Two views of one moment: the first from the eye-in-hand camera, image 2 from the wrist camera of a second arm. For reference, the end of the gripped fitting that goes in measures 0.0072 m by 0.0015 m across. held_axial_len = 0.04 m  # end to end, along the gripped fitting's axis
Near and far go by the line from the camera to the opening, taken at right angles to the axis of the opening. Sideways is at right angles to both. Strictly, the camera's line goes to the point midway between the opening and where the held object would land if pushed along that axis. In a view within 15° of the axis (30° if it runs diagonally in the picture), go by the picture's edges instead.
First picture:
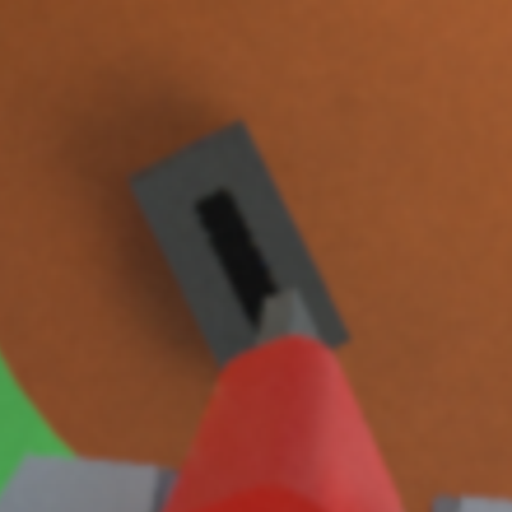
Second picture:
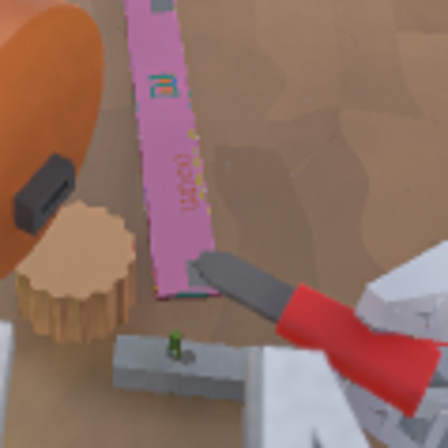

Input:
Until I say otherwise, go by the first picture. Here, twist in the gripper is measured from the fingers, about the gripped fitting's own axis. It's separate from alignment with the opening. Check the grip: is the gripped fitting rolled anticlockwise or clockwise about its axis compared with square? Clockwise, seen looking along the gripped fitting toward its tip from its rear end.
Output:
Anticlockwise
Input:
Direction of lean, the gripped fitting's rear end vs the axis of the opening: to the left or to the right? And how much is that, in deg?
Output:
6.5 deg left
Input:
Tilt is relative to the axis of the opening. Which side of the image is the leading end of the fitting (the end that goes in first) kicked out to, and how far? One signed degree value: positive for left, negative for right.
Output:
-6.5°
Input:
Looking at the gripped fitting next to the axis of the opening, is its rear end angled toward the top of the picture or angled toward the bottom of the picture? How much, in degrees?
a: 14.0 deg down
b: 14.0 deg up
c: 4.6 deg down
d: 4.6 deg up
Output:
c
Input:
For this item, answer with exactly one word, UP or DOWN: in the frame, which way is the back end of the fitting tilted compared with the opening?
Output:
DOWN
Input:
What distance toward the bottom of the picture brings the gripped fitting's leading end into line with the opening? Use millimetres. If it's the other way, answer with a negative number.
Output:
-0.1
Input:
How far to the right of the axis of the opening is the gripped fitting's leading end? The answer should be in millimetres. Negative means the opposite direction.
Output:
1.4
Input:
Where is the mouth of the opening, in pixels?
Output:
[241, 262]
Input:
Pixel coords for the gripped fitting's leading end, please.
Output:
[316, 349]
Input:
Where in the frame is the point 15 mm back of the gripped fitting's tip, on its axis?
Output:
[308, 446]
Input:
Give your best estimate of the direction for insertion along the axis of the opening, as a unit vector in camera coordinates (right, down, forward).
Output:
[-0.05, 0.11, 0.99]
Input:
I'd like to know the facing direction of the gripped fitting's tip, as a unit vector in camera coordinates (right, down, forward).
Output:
[0.06, 0.03, 1.00]
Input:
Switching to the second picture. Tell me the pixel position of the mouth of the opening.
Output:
[54, 198]
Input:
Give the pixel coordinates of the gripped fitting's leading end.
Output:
[198, 257]
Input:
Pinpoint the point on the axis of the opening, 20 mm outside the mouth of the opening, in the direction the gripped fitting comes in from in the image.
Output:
[154, 246]
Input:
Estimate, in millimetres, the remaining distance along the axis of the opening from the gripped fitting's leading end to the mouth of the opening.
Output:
27.8 mm
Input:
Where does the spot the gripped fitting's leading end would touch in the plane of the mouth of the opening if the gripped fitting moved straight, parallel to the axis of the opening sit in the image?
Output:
[56, 190]
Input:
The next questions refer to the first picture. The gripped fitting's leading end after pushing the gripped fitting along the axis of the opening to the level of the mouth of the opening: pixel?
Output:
[268, 264]
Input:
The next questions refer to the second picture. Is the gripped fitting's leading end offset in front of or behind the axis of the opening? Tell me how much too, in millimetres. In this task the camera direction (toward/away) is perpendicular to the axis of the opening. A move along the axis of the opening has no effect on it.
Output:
0.6 mm in front
